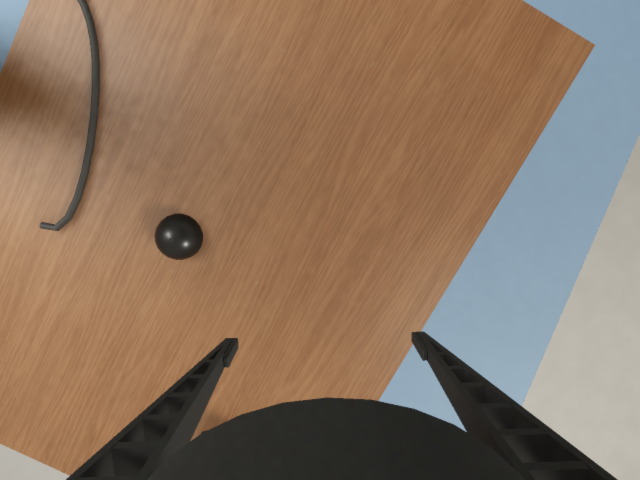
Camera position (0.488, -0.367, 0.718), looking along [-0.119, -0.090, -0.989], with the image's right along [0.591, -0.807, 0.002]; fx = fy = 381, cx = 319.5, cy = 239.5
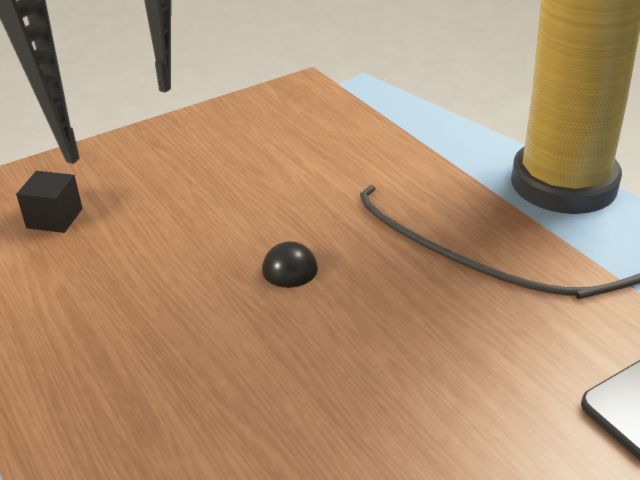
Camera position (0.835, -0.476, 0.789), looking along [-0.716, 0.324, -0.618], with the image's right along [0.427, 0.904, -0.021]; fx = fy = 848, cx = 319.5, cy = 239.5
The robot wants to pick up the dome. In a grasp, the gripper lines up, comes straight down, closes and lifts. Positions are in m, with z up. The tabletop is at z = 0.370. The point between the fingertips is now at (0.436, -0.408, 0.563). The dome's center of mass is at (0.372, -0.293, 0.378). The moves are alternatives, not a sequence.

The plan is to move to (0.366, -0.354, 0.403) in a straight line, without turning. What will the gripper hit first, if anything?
Nothing

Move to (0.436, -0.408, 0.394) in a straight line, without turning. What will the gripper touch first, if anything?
Nothing
